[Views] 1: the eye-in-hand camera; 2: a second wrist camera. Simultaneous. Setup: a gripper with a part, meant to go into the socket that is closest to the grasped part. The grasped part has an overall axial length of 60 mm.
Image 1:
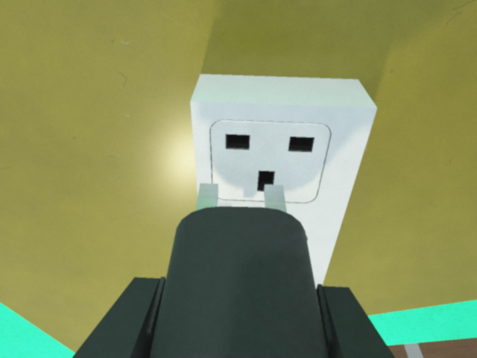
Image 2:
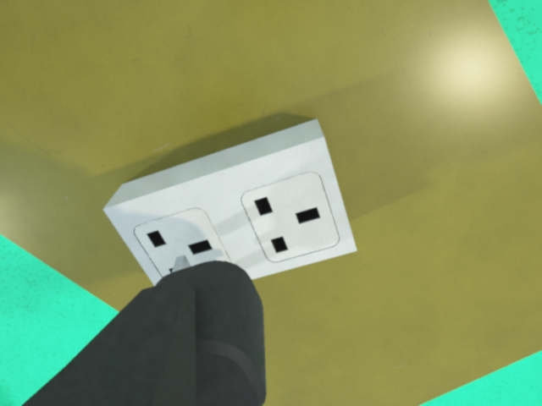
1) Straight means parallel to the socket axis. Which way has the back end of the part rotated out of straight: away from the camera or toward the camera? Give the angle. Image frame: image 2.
Toward the camera, 2.9°

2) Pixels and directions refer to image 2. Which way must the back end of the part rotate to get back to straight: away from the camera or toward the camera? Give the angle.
Away from the camera, 2.9°

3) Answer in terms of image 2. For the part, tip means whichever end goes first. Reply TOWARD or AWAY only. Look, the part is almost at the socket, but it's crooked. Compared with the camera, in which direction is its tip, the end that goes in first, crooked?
AWAY

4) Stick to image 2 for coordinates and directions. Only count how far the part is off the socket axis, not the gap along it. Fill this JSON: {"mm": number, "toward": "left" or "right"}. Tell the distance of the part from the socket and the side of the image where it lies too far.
{"mm": 15, "toward": "right"}

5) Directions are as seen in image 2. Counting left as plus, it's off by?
-15 mm

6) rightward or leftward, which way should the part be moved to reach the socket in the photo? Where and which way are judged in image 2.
leftward
